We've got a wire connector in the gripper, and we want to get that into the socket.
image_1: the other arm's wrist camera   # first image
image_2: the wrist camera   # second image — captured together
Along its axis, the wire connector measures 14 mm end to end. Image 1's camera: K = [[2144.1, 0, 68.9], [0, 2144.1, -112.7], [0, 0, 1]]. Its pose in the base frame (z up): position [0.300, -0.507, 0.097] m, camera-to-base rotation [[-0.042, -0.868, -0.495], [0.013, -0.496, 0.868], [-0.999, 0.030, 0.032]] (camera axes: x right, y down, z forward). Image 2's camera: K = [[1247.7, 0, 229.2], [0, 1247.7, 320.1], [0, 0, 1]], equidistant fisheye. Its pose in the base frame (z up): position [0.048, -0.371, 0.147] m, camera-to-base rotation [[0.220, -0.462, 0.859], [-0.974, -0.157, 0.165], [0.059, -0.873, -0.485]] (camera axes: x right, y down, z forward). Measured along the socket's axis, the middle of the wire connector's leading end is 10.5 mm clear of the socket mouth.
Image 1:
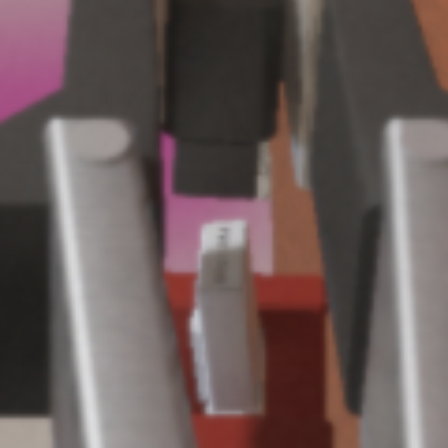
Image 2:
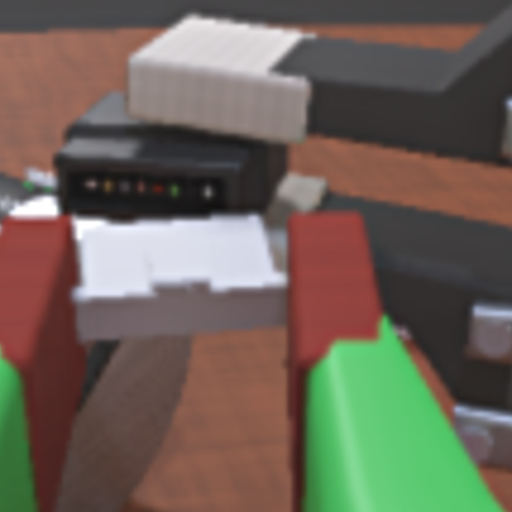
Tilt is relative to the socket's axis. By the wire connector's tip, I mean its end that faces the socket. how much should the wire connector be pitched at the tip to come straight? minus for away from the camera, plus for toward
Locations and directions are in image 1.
+19°
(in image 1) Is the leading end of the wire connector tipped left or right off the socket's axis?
Left
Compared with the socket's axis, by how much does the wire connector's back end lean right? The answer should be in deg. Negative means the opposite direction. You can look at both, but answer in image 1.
9
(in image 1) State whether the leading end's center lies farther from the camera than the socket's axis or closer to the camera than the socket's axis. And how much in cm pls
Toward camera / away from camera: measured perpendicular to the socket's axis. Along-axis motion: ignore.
Closer, 0.59 cm
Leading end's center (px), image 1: [222, 253]
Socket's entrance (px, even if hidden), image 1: [217, 129]
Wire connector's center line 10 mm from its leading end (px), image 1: [233, 349]
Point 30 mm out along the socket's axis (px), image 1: [206, 362]
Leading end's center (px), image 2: [171, 238]
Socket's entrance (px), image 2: [145, 192]
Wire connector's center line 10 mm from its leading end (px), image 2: [179, 289]
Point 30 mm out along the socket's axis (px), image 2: [57, 299]
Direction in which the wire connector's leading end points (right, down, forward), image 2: [-0.11, -0.57, 0.82]
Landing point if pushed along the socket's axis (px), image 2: [195, 204]
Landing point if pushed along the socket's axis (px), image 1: [226, 167]
